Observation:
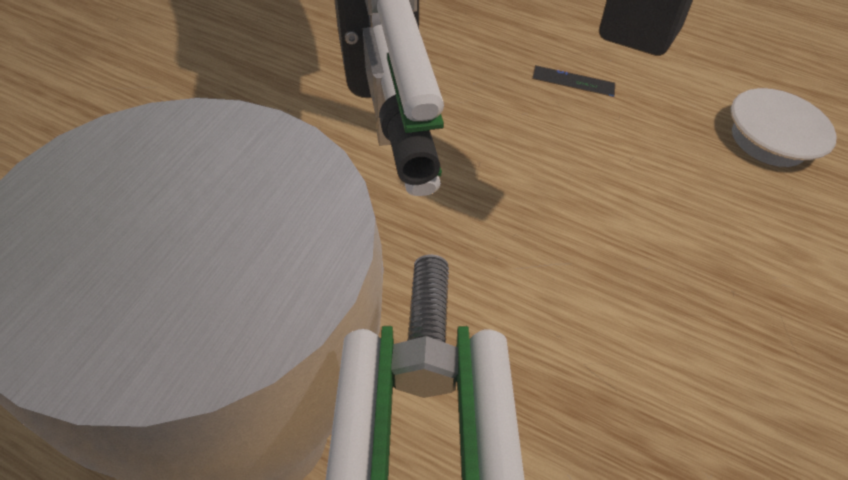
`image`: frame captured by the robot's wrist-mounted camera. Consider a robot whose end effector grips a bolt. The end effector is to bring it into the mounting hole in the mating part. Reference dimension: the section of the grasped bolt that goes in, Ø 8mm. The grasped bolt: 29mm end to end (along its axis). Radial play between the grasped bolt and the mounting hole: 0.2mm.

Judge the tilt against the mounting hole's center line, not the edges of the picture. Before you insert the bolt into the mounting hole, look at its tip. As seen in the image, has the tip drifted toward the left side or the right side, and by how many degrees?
The right side, 13.7 degrees
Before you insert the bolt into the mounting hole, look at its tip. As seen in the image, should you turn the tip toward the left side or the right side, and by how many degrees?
The left side, 13.7 degrees
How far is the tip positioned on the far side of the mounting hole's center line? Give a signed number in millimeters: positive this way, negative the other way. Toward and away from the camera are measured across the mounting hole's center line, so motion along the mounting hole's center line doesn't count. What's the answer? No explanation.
3.0
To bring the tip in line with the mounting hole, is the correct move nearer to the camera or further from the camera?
Nearer
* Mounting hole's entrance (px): (418, 169)
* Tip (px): (431, 264)
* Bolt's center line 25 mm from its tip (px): (425, 366)
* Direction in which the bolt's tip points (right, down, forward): [0.06, -0.77, 0.63]
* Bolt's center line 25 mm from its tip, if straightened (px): (455, 364)
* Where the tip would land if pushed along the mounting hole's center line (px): (410, 180)
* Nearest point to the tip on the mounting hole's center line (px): (441, 253)
